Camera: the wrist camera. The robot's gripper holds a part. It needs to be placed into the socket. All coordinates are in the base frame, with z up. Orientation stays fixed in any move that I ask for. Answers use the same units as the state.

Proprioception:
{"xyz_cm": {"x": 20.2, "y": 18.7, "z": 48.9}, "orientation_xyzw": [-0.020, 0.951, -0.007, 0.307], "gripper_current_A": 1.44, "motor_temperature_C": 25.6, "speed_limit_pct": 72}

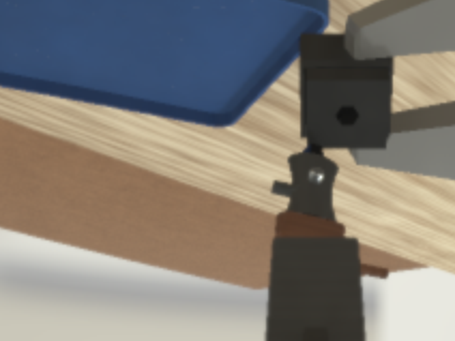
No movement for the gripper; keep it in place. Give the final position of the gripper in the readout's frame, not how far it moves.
{"x": 20.2, "y": 18.7, "z": 48.9}
